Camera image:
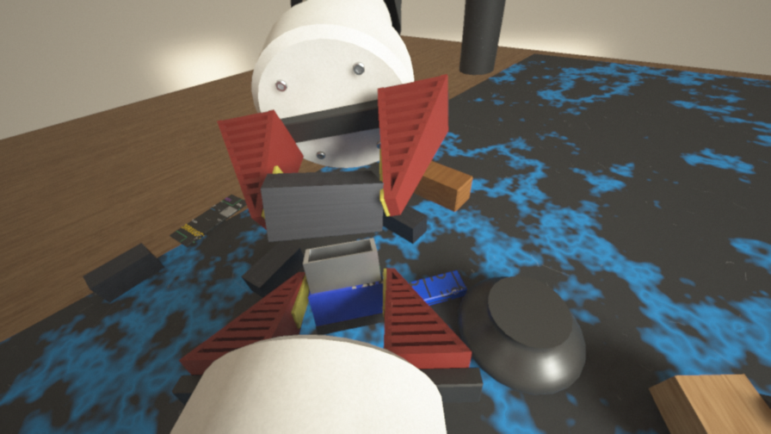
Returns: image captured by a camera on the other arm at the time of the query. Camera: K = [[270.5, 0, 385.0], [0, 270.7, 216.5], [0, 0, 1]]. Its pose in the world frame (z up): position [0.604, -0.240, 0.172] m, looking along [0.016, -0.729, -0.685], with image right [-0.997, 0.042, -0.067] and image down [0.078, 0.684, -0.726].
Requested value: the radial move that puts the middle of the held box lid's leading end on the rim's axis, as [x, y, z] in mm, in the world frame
[0.6, -17.1, -6.4]

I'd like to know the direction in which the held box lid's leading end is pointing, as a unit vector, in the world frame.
[0.11, 0.35, -0.93]

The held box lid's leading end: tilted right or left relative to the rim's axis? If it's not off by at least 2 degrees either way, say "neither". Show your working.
Leading end at (326, 225)
10 mm back along its center line: (324, 201)
If it were straight, that would be at (321, 201)
The difference has a component of 3.7 px right
At about 2.75 px/mm, that's 3.7 / 2.75 = 1.3 mm
Its rear end leans asin(1.3 / 10) = 7° that way, so its leading end points left
So: left

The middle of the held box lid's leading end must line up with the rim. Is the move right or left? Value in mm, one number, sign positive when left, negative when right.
-3.8

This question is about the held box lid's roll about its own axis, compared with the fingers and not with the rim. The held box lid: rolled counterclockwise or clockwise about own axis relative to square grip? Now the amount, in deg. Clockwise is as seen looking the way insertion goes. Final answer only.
counterclockwise, 22 degrees

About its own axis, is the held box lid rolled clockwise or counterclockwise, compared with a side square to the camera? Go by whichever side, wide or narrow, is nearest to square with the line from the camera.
counterclockwise

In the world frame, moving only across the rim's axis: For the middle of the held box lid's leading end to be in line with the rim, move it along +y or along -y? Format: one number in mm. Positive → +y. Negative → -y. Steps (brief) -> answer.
Move right ≈ 3.8 mm, along [-0.97, -0.24, -0.06]
Move farther from the camera ≈ 17.9 mm, along [0.24, -0.91, -0.34]
y: 3.8 × -0.24 + 17.9 × -0.91 = -17.2 mm
So: -17.2

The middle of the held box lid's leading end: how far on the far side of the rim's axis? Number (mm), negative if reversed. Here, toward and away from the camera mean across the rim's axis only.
-17.9

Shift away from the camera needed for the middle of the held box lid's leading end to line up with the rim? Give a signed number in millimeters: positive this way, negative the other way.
17.9

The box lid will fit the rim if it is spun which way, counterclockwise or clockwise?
clockwise

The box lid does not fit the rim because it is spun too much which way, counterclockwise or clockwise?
counterclockwise
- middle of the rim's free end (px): (340, 250)
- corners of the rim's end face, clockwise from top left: (305, 249), (373, 238), (377, 250), (303, 264)
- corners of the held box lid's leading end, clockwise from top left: (273, 220), (370, 213), (382, 231), (268, 242)
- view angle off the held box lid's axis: 66 degrees

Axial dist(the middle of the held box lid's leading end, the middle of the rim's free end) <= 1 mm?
no
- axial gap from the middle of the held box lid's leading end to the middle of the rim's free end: 21.3 mm
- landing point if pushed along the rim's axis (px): (335, 272)
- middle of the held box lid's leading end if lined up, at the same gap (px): (332, 208)
